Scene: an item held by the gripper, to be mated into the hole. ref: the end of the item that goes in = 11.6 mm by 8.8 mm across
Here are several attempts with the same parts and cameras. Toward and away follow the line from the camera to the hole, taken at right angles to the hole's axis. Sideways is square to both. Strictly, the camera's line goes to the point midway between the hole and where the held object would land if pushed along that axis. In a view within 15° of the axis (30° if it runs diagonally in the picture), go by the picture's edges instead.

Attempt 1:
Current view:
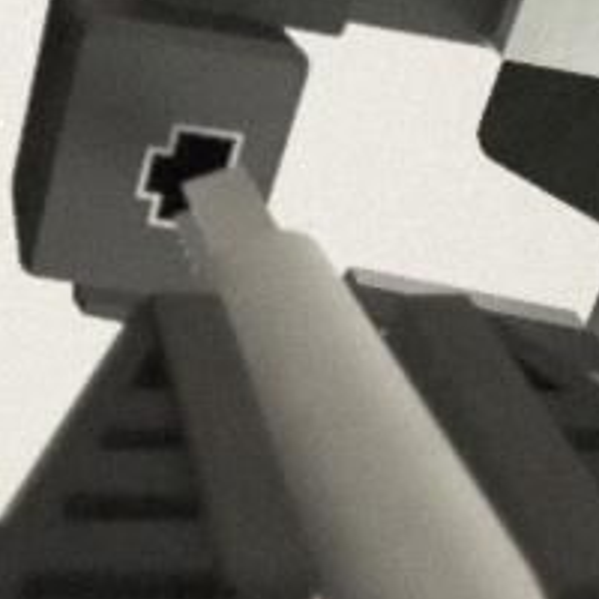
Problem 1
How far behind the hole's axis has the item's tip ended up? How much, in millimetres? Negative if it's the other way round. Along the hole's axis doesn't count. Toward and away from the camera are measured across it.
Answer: +1.2
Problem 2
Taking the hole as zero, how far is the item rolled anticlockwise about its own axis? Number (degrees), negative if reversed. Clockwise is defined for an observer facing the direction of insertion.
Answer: +32
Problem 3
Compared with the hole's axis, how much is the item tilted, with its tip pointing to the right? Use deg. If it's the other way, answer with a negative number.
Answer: 0
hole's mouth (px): (194, 179)
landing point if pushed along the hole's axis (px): (209, 182)

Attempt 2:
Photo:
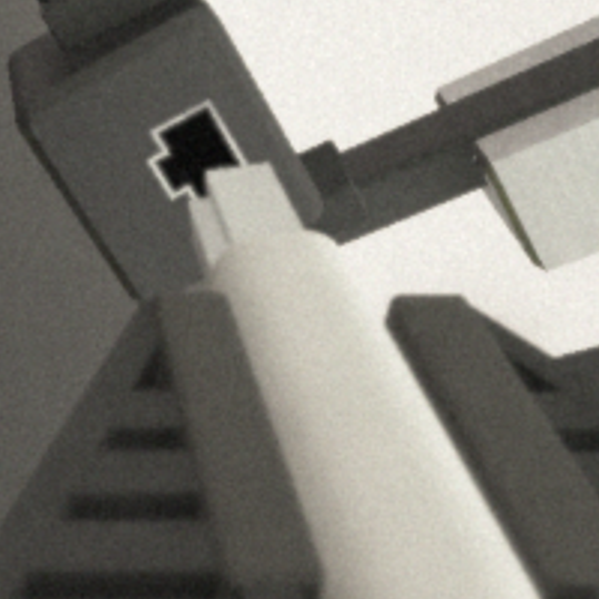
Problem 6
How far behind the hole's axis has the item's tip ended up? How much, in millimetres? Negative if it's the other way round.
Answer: -1.4
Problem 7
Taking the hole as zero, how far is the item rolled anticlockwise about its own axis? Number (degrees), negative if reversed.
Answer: -22
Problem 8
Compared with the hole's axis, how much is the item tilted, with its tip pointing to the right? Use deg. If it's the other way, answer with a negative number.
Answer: +3
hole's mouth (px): (203, 156)
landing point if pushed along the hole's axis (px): (204, 144)

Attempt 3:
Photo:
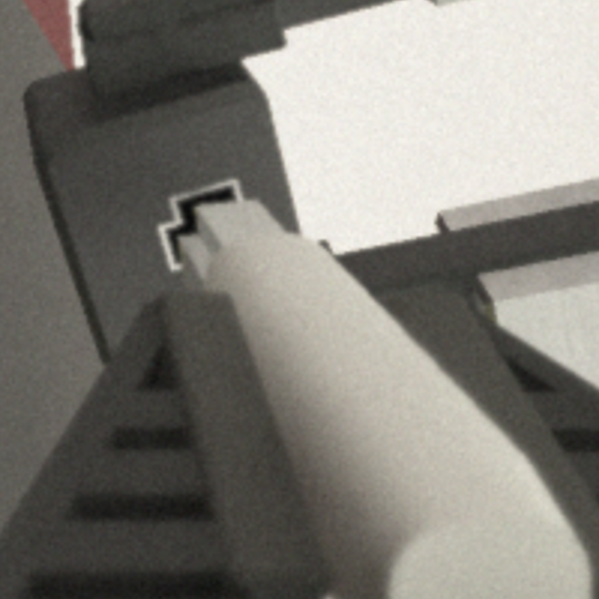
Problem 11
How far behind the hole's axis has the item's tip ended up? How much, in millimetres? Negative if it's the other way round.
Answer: -2.7
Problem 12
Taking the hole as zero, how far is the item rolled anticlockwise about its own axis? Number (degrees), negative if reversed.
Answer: -11
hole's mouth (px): (215, 234)
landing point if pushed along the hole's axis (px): (212, 215)

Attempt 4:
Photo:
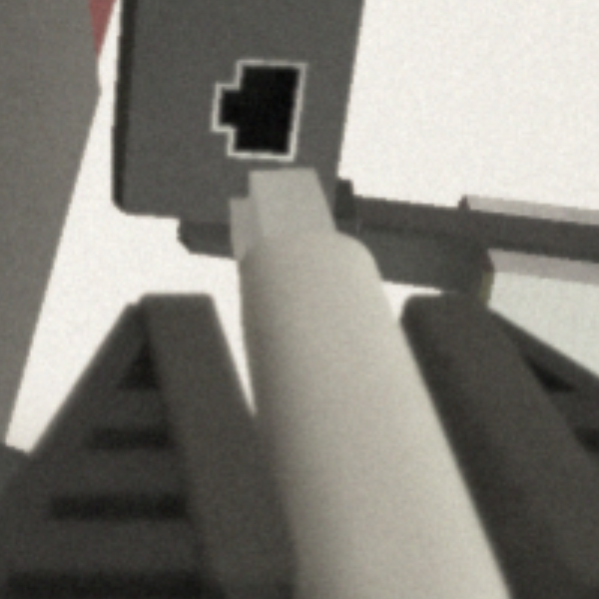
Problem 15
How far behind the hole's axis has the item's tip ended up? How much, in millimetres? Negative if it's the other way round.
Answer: +4.4
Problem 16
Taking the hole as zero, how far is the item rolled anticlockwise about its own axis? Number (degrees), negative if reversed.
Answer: +8
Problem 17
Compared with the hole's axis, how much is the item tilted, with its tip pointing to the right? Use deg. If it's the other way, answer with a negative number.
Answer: +1
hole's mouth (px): (265, 110)
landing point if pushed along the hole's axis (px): (260, 145)

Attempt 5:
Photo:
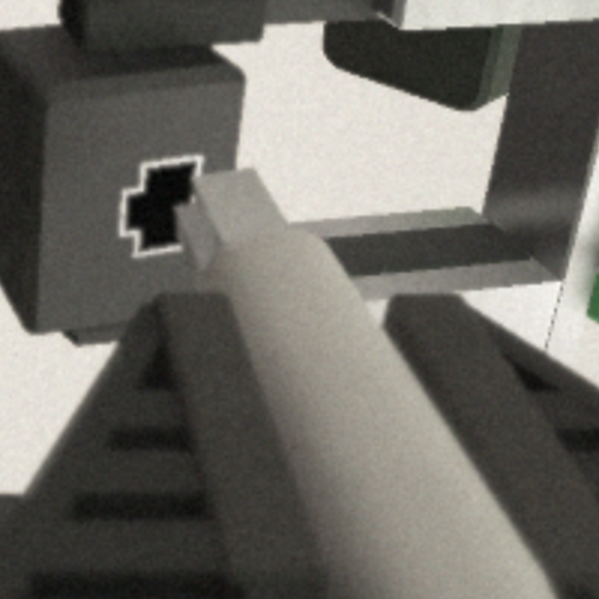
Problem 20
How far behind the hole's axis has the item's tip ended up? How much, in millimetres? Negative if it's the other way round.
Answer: -4.4
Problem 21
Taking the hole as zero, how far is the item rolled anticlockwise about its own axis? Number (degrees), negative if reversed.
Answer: +11
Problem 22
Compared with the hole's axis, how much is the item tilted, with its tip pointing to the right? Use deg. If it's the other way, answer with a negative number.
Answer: +11
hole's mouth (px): (167, 206)
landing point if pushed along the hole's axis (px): (171, 163)

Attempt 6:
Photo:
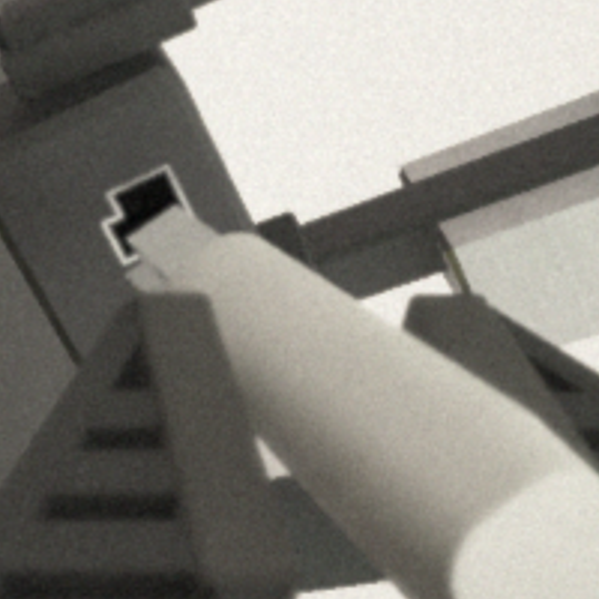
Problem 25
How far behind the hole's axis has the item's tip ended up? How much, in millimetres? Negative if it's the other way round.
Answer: 0.0
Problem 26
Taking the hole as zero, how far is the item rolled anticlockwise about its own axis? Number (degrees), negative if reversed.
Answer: +4
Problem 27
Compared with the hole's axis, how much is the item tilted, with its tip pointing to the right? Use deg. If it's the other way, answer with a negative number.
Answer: -13
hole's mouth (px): (159, 222)
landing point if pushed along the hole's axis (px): (160, 221)

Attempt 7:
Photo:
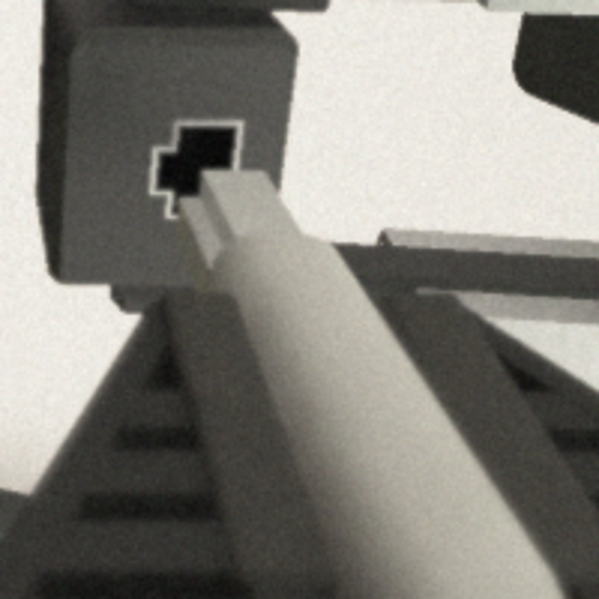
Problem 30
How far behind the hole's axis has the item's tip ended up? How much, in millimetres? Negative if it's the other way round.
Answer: 0.0
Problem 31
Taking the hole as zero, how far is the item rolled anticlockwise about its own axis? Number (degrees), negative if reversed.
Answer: 0
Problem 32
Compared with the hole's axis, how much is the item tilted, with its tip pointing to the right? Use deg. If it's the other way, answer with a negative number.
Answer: 0
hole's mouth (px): (203, 171)
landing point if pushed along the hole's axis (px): (203, 171)

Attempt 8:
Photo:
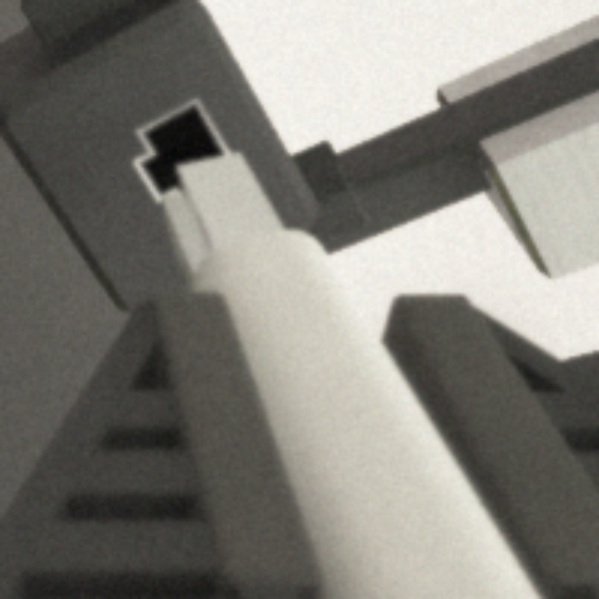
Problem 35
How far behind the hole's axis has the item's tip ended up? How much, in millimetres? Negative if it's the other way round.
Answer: -0.1
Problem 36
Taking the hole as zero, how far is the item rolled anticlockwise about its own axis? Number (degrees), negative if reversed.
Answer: -18
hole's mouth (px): (192, 157)
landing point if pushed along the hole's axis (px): (191, 156)
